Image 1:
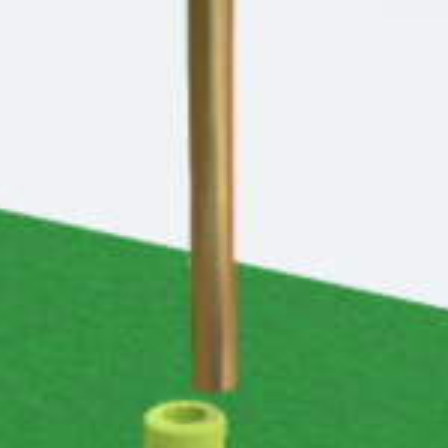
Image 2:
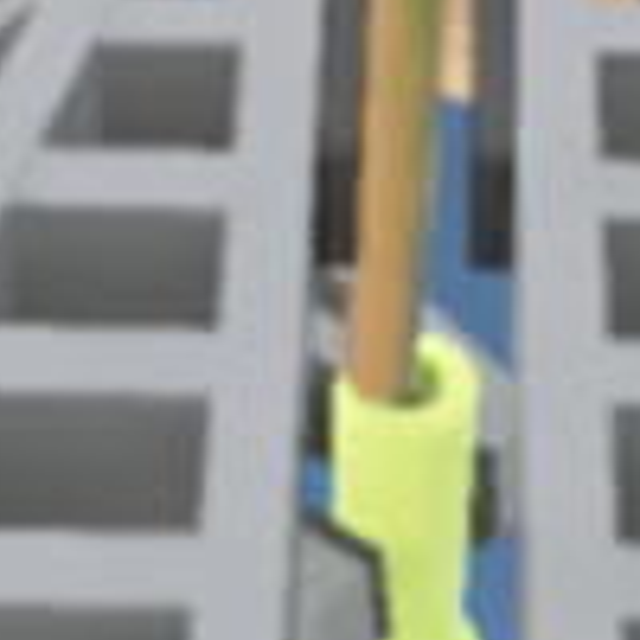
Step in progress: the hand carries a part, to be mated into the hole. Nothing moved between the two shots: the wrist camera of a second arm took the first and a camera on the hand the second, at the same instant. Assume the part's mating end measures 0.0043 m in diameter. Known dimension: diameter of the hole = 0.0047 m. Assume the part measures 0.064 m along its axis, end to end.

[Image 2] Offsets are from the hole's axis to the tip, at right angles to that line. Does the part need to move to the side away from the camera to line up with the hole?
Yes
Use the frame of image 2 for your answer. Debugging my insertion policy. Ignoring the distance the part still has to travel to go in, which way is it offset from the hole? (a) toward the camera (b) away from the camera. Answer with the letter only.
a
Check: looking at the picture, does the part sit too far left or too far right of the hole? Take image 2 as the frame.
Too far left
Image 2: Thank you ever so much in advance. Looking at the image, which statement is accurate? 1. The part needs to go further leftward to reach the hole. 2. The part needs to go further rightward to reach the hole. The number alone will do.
2
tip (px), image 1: x=213, y=388
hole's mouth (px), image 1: x=184, y=414
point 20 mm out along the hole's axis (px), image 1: x=184, y=220
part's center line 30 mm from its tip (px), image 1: x=211, y=80
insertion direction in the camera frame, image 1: [0.00, 0.88, 0.48]
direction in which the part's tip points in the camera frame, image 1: [0.02, 0.88, 0.47]
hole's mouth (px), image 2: x=407, y=380
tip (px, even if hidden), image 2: x=380, y=380
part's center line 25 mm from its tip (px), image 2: x=403, y=62
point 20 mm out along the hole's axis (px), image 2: x=418, y=136
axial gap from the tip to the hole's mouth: 0.0027 m
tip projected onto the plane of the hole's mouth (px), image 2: x=378, y=412
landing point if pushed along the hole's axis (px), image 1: x=213, y=413
